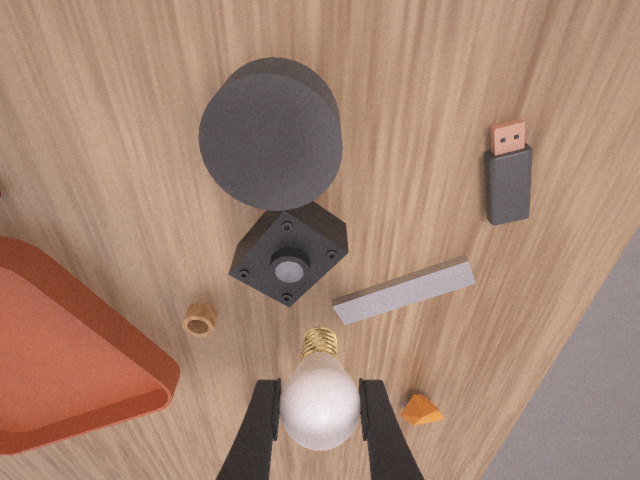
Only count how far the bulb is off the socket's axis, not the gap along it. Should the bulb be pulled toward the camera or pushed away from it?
pushed

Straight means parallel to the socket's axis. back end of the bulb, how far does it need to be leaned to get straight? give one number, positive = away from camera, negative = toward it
+8°

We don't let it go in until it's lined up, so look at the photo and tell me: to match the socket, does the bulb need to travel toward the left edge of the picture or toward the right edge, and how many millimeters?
Toward the left edge, 13.3 mm

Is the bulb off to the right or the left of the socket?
It's off to the right.
